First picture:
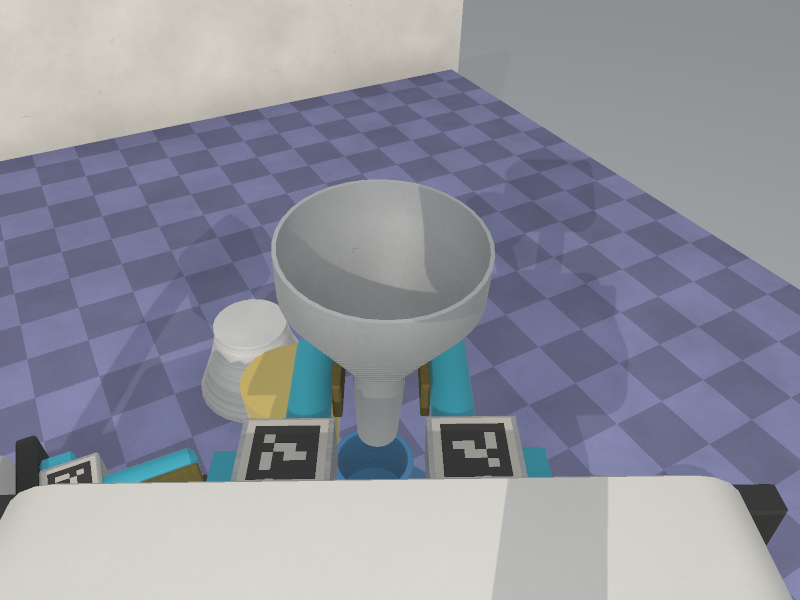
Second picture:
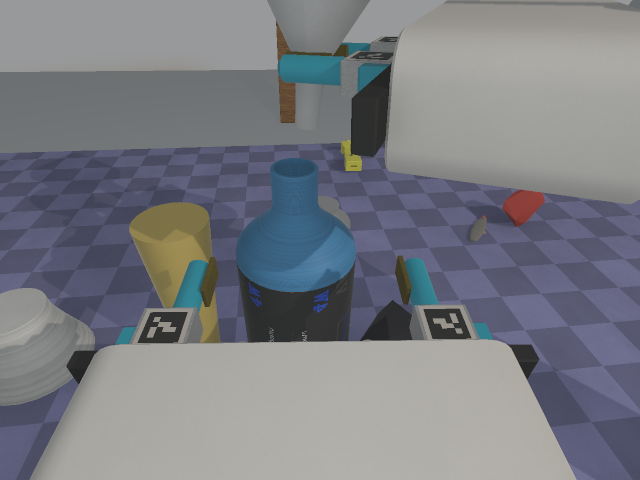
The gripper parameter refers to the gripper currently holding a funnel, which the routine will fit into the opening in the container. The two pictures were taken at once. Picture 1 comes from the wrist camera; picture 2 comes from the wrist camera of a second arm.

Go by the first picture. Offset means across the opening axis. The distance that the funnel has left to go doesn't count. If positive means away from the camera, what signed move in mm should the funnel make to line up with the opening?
+6 mm
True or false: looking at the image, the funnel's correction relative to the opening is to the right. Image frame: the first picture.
False
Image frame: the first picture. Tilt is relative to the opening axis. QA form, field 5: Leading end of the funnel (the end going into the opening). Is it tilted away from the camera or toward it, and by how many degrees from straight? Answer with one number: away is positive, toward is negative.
4°
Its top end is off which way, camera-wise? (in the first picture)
Toward the camera.
